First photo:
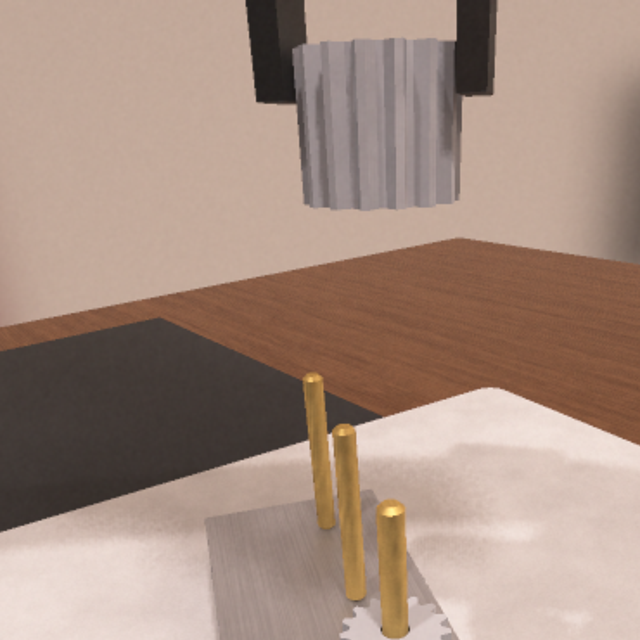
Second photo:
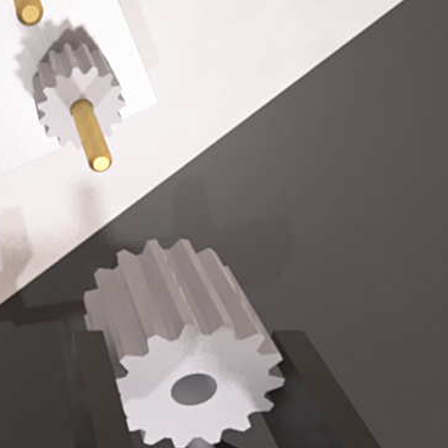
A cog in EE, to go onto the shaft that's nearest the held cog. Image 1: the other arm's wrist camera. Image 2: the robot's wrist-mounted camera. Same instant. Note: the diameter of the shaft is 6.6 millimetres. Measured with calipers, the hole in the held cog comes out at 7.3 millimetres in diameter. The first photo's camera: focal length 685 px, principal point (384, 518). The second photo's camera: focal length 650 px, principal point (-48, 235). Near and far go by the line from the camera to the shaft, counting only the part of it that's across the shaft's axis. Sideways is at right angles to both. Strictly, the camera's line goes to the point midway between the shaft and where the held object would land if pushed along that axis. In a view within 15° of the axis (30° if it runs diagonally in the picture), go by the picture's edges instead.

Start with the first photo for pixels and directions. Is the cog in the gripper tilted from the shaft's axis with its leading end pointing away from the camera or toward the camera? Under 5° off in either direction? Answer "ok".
ok

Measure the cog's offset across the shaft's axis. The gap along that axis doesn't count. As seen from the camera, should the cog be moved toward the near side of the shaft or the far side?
near

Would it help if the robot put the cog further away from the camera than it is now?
No
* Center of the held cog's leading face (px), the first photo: (381, 201)
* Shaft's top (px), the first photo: (390, 503)
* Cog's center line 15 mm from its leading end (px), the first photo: (379, 104)
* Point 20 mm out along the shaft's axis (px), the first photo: (387, 420)
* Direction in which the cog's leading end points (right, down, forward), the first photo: [0.02, 0.87, 0.50]
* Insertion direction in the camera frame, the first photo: [0.04, 0.85, 0.52]
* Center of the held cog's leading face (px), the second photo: (157, 300)
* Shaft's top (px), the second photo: (101, 163)
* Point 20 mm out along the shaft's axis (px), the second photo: (115, 202)
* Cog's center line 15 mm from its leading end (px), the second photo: (179, 354)
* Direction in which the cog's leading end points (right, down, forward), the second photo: [0.01, -0.54, 0.84]
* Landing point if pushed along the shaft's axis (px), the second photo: (102, 153)
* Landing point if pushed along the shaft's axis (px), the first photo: (392, 496)
